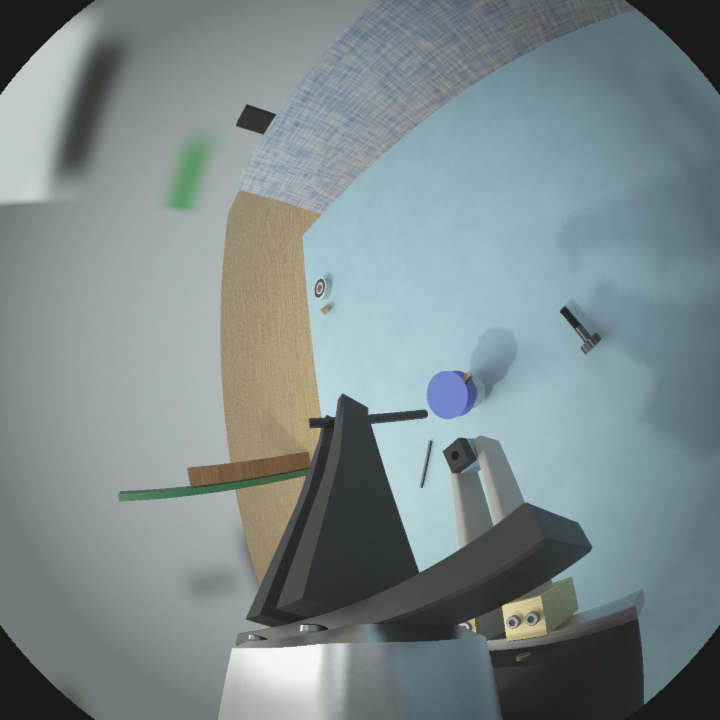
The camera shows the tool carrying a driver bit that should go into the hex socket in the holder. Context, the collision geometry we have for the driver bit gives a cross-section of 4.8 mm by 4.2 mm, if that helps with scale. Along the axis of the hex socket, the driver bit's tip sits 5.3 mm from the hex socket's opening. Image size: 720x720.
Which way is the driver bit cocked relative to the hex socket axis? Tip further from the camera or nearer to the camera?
nearer
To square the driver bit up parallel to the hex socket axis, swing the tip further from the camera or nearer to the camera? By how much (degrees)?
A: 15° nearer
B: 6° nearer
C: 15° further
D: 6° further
C
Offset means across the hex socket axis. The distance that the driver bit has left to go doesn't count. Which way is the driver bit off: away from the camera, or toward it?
away
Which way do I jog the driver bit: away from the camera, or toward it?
toward
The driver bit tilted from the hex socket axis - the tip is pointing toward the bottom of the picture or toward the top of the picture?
up
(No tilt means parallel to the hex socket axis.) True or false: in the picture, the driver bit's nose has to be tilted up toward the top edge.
False
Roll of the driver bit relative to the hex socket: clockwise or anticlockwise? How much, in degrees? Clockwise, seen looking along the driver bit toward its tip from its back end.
Can't tell exactly from this view: probably between 1° anticlockwise and 32° anticlockwise. A closer look or another angle would help.
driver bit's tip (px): [426, 413]
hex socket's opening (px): [454, 455]
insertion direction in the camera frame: [0.85, 0.25, 0.47]
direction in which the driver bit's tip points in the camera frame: [0.96, -0.02, 0.27]
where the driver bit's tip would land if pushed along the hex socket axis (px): [433, 414]
